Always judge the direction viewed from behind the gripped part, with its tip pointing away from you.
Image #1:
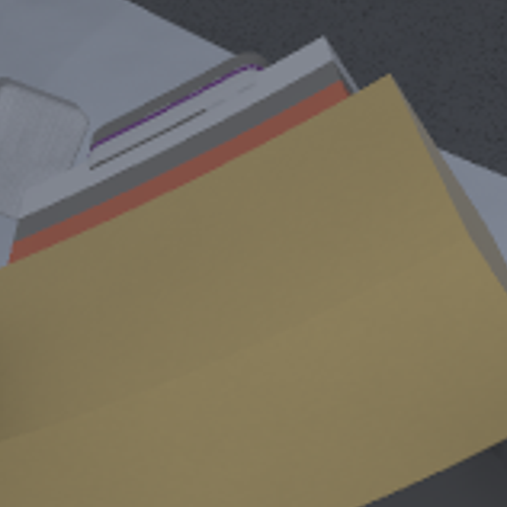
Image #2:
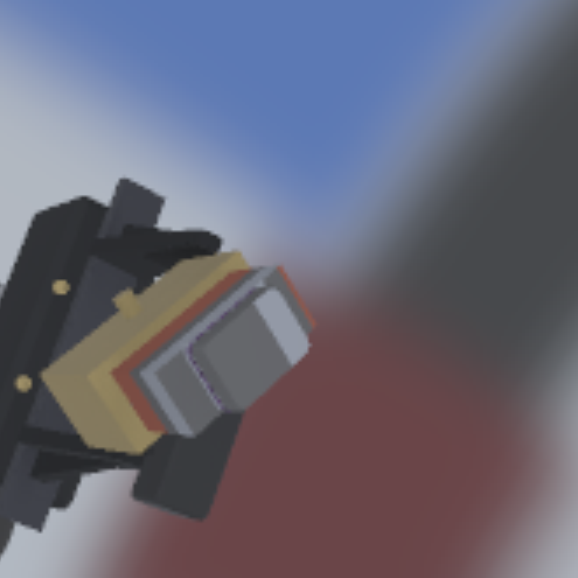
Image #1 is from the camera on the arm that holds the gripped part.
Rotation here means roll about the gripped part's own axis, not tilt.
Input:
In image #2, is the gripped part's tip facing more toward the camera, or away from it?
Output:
Toward

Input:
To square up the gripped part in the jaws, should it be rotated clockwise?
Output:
Yes

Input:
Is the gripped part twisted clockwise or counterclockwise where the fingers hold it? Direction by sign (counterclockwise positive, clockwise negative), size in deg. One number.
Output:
31
